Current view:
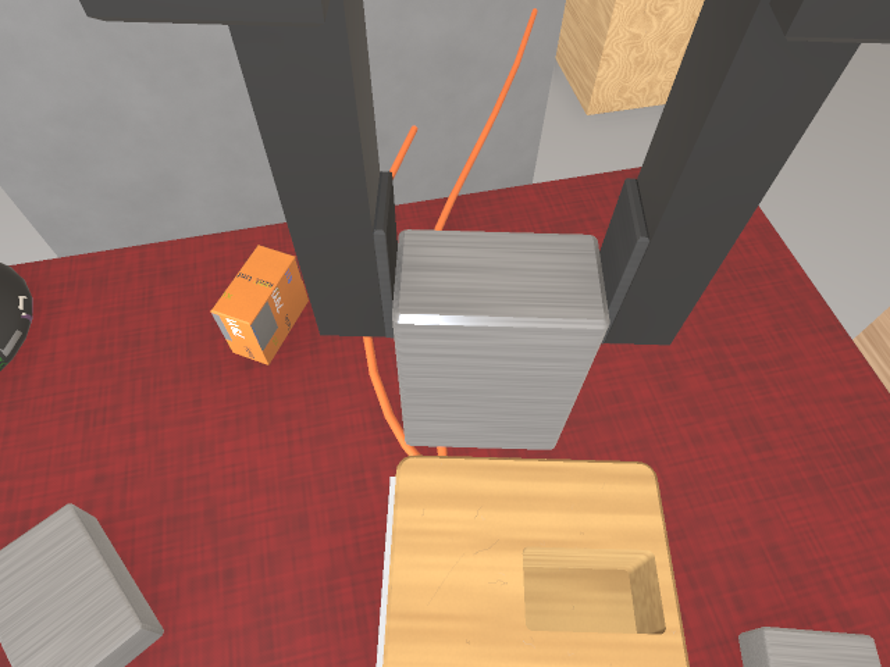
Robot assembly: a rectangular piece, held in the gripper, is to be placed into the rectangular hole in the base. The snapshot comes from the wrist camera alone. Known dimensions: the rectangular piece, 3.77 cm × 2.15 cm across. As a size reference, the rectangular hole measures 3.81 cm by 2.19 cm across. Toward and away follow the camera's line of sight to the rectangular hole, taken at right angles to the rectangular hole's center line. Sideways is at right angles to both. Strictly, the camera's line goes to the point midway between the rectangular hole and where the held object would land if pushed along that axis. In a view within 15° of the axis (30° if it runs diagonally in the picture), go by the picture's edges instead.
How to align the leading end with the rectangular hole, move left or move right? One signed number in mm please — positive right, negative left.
46.6
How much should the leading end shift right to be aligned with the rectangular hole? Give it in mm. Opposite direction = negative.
46.6
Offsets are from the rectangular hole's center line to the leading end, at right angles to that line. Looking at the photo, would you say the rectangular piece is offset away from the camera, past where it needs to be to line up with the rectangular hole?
Yes
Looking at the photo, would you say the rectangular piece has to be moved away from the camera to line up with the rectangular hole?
No
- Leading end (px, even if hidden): (479, 410)
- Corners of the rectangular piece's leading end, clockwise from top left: (413, 376), (545, 379), (550, 447), (409, 443)
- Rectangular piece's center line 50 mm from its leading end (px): (496, 296)
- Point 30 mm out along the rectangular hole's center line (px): (619, 566)
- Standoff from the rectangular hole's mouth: 37.3 mm
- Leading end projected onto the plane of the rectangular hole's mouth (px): (472, 461)
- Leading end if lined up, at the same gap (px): (628, 559)
